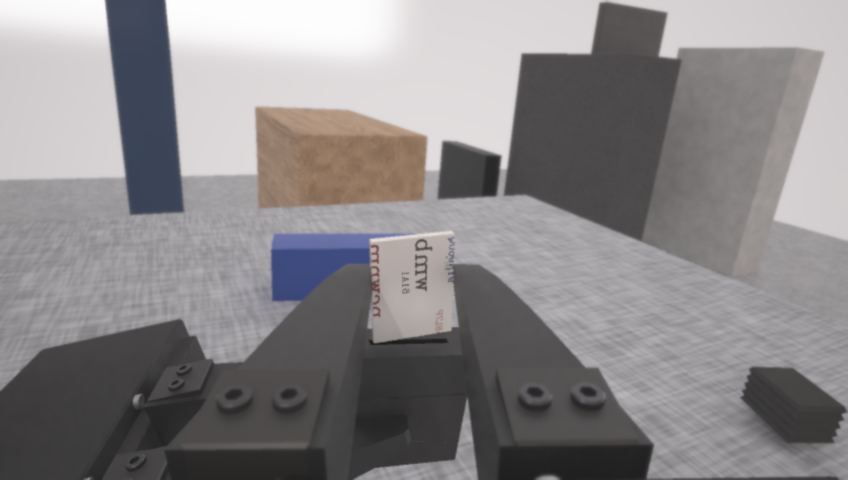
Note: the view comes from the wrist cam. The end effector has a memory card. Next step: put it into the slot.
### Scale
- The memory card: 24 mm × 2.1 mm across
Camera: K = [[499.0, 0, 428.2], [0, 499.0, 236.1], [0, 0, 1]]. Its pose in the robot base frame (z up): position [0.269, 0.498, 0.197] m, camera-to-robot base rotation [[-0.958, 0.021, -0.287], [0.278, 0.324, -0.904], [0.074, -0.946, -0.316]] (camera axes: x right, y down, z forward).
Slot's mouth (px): [409, 341]
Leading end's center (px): [412, 335]
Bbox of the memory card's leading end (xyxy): [372, 327, 451, 343]
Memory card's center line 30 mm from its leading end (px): [412, 242]
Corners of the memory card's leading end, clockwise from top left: [372, 339], [449, 327], [451, 331], [374, 343]
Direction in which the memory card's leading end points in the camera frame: [-0.01, 0.93, 0.36]
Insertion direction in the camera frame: [-0.14, 0.94, 0.31]
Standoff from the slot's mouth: 3.4 mm
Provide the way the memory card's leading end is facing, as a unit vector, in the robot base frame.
[-0.07, -0.03, -1.00]
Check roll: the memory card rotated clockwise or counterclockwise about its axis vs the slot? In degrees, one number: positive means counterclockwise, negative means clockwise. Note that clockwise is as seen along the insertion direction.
+1.5
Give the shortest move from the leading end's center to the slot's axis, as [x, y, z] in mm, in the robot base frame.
[0.1, -2.2, 0.0]
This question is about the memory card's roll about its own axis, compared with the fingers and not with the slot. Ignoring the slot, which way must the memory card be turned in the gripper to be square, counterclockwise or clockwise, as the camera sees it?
It must be turned clockwise in the gripper.
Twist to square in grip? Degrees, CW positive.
+15.9°
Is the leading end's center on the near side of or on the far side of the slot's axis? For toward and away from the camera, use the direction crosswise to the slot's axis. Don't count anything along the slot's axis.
Near side
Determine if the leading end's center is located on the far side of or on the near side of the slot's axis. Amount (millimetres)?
Near side, 2.1 mm
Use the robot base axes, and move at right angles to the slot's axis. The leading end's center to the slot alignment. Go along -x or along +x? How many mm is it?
+x, 0.1 mm
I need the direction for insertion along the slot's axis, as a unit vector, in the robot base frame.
[0.07, -0.01, -1.00]
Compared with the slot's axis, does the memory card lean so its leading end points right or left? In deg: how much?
Right, 7.1°
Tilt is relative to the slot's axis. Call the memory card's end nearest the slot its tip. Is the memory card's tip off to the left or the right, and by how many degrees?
The right, 7.1°
